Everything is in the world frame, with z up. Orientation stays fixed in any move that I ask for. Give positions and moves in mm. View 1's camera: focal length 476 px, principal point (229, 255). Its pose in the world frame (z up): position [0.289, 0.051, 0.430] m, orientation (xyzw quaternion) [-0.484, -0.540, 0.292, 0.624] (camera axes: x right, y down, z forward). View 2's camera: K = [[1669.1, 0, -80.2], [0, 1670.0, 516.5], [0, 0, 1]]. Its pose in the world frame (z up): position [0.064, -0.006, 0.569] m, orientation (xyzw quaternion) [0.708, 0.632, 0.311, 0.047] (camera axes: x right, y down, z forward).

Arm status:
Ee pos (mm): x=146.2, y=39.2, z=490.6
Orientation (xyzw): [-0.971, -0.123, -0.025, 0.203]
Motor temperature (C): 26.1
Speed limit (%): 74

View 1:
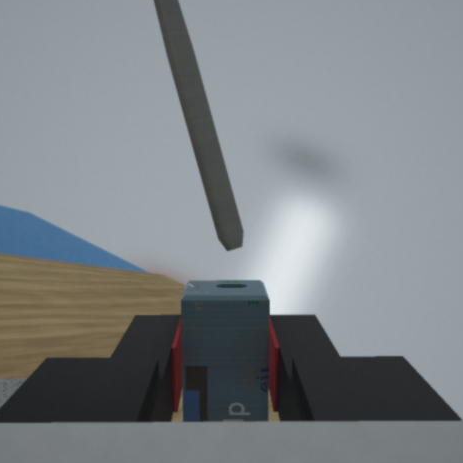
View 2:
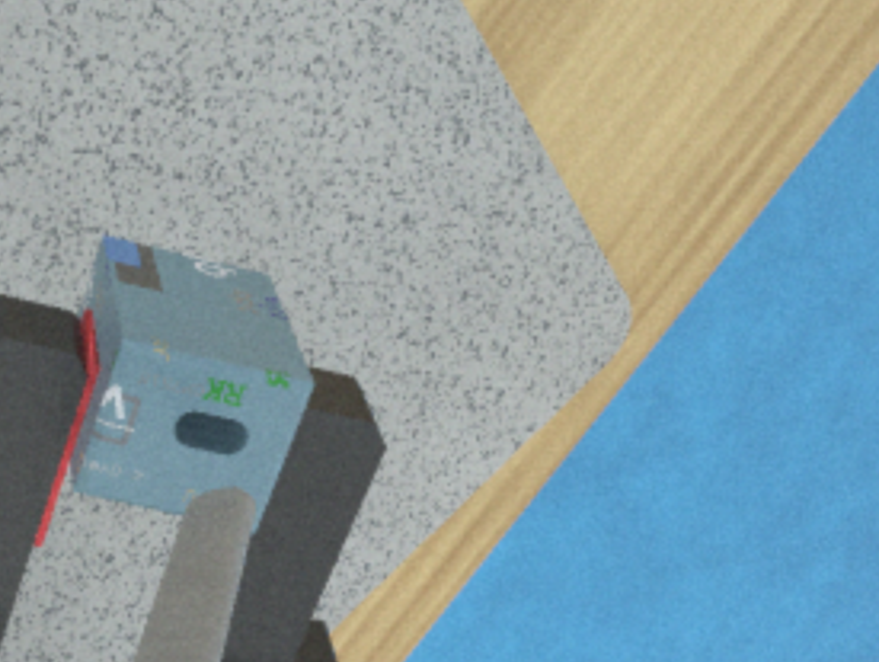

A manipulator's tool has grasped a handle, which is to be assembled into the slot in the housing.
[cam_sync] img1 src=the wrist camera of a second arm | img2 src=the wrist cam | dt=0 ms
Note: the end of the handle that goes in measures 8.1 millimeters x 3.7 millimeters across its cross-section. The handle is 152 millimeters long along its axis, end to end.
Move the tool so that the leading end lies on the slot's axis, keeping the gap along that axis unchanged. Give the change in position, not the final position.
x=-2.5, y=-0.3, z=-0.1
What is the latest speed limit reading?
74%
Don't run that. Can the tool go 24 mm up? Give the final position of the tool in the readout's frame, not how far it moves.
x=146.2, y=39.2, z=514.6
